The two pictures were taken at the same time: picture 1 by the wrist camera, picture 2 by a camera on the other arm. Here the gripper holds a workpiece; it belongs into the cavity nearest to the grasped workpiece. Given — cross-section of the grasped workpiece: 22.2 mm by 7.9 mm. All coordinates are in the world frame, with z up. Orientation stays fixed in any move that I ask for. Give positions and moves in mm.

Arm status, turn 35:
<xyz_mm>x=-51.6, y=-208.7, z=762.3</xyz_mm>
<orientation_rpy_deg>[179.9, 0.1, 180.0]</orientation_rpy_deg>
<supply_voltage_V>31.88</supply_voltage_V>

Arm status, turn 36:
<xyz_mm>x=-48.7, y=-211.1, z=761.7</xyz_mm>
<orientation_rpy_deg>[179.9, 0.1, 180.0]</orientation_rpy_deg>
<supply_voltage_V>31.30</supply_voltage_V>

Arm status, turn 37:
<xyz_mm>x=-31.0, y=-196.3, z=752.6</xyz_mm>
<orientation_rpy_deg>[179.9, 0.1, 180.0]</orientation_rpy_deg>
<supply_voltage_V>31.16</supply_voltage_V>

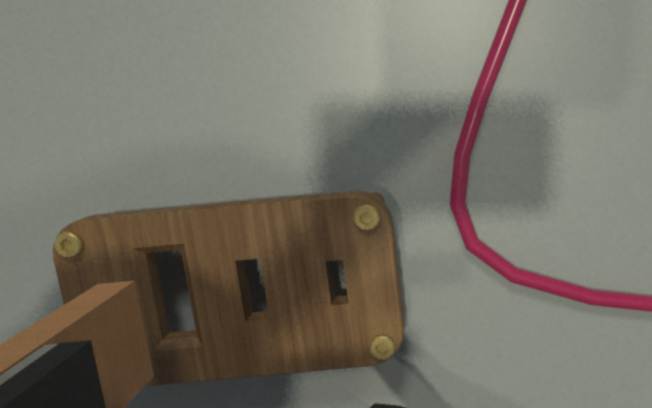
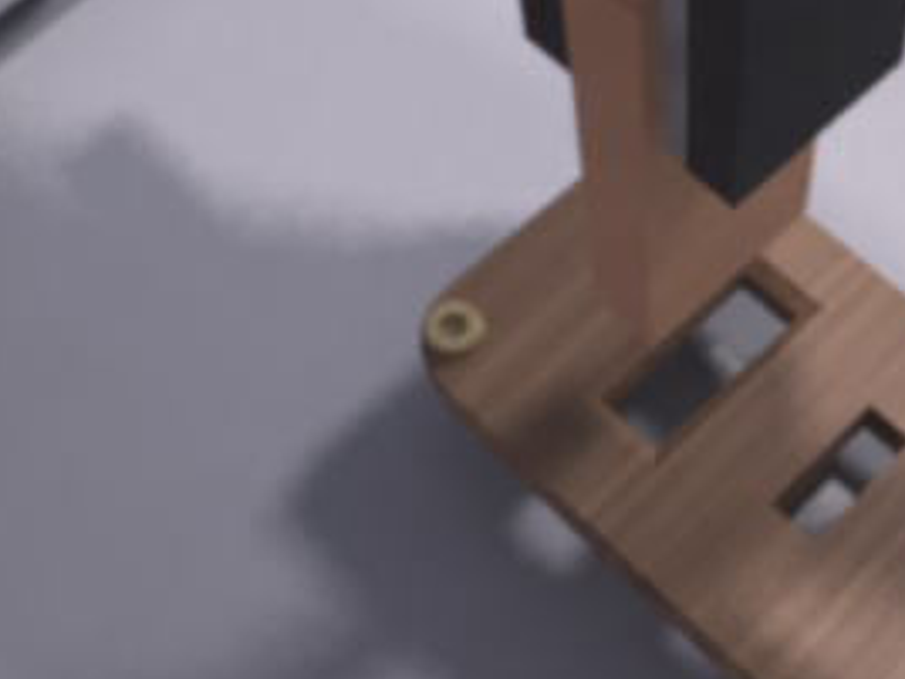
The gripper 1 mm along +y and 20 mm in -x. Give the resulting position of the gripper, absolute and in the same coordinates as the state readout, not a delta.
x=-51.0, y=-195.3, z=752.6

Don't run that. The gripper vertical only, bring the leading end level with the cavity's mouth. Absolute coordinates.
x=-31.0, y=-196.3, z=733.0

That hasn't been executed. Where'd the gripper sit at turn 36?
x=-48.7, y=-211.1, z=761.7

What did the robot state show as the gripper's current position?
x=-31.0, y=-196.3, z=752.6
